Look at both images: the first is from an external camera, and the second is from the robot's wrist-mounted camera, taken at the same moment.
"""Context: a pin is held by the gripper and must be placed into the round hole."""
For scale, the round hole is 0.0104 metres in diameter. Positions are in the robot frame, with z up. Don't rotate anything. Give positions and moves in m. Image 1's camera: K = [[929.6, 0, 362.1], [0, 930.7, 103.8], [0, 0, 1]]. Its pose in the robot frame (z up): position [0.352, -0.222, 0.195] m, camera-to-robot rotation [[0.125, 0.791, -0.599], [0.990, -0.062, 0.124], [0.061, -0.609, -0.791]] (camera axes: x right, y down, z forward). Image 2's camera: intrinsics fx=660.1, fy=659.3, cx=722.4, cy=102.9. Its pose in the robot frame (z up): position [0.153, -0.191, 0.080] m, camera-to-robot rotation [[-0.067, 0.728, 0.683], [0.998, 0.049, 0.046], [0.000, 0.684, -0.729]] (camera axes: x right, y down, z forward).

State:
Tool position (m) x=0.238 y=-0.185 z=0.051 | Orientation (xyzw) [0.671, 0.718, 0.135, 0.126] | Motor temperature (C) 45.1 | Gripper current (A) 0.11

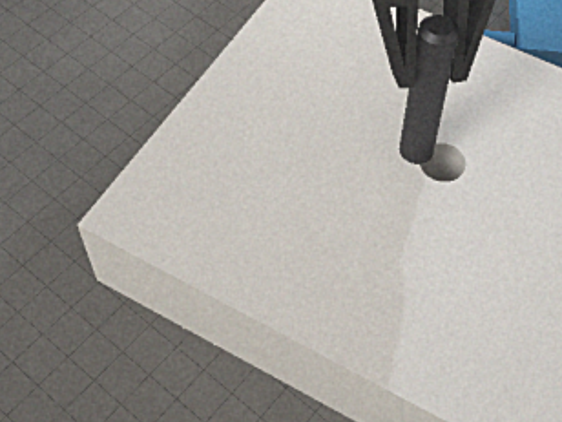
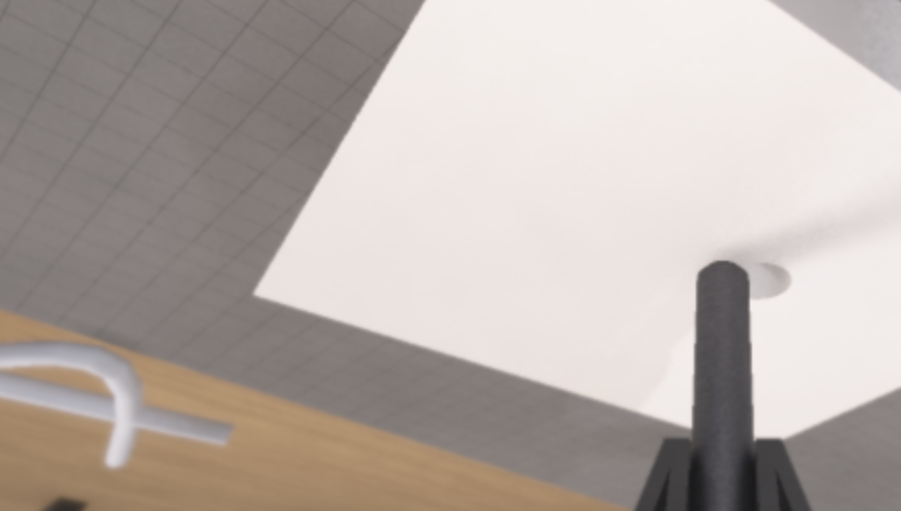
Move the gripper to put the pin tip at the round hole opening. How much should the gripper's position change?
x=0.003 y=0.006 z=0.000
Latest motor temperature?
45.1 C
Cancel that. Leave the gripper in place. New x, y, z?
x=0.238 y=-0.185 z=0.051
